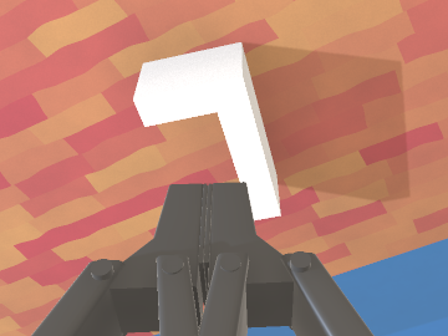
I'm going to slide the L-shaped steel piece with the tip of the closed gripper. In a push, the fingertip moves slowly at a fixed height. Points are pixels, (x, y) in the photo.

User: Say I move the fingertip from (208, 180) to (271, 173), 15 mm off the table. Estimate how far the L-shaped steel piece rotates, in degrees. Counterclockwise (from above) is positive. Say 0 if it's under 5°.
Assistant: 29

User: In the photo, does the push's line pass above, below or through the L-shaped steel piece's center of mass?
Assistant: Below it

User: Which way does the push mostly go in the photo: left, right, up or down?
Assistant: right
